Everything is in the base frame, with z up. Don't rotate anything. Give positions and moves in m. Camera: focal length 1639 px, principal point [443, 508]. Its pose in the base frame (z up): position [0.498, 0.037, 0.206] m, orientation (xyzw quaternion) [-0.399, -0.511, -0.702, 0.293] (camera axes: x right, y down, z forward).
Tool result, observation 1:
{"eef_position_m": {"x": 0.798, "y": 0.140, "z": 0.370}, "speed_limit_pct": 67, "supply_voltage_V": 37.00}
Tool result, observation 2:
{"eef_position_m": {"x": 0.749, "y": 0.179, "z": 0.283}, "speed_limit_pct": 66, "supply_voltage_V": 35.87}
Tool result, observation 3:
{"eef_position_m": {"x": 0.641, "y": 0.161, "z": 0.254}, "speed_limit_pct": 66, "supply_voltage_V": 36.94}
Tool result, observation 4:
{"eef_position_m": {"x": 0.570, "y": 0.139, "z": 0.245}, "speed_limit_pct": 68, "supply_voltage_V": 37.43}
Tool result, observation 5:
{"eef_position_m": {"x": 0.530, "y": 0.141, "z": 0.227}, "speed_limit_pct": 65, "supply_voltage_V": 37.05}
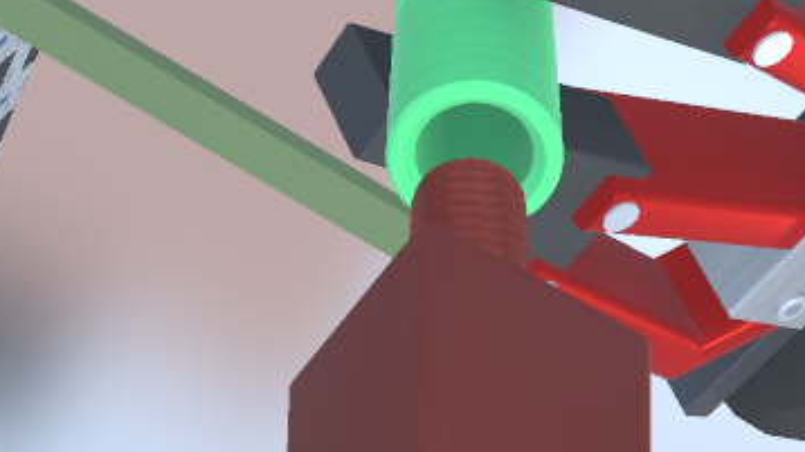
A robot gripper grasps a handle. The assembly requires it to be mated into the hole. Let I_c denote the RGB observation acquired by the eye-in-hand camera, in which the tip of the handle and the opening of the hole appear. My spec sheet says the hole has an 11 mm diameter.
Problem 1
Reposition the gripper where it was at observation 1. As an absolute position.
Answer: {"x": 0.798, "y": 0.140, "z": 0.370}

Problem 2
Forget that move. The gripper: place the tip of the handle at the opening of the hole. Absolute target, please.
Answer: {"x": 0.528, "y": 0.153, "z": 0.226}
